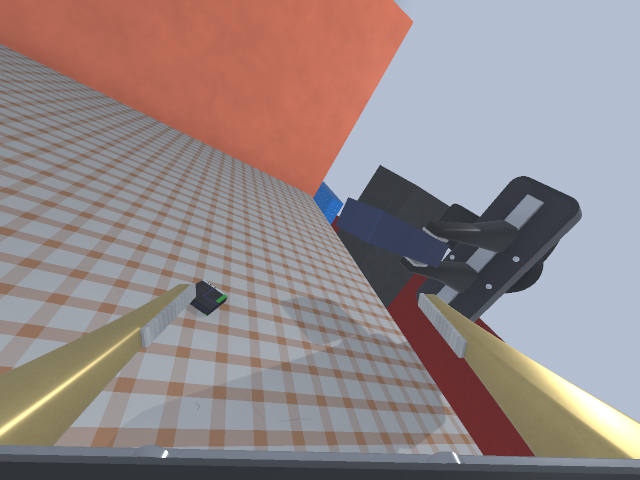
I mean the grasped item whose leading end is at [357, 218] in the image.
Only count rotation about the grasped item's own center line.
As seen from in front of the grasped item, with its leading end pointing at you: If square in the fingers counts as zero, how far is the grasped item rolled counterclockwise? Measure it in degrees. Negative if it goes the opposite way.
15
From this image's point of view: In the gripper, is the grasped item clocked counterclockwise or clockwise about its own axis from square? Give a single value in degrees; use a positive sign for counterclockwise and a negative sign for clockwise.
15
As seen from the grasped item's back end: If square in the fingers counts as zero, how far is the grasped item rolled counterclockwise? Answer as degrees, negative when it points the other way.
-15
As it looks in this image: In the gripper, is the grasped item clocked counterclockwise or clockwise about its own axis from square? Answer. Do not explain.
Counterclockwise
